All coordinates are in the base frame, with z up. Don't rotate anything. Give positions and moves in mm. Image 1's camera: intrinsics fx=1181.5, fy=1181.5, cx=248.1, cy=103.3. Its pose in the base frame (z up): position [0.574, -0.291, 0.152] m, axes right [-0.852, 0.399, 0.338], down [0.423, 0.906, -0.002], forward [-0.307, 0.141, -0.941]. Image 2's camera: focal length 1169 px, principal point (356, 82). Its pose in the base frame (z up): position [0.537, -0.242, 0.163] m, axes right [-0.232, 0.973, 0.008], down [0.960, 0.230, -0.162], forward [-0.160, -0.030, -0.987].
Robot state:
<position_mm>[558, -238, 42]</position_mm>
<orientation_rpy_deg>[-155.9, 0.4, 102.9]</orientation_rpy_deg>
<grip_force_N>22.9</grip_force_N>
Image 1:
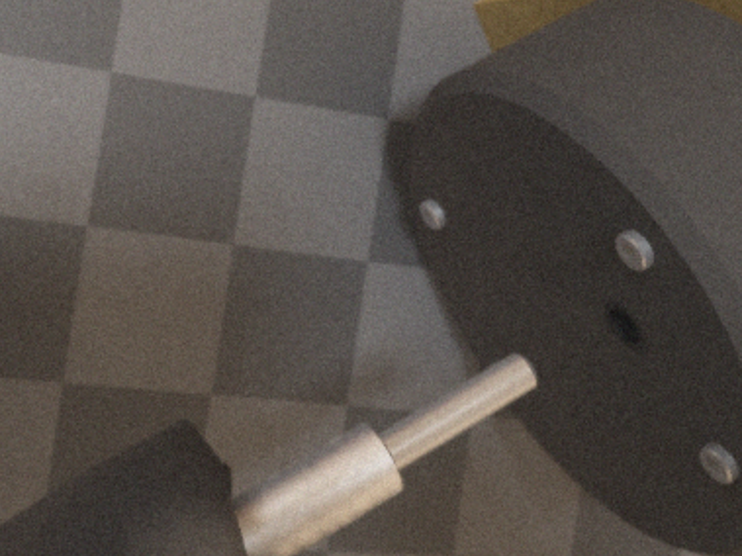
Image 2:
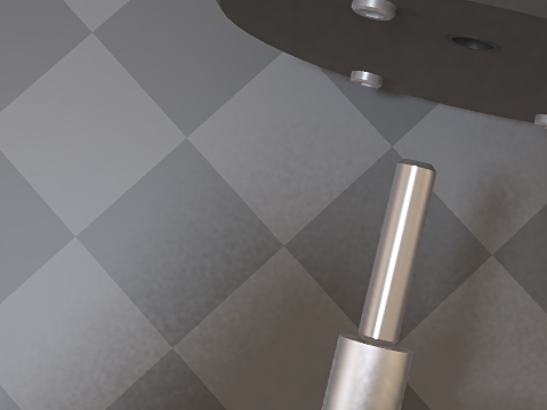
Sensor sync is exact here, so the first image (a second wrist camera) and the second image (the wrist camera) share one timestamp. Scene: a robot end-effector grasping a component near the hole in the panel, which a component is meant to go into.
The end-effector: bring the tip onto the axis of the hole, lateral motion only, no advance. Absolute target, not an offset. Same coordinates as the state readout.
[558, -235, 40]
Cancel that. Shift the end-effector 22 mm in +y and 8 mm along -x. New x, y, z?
[550, -216, 42]
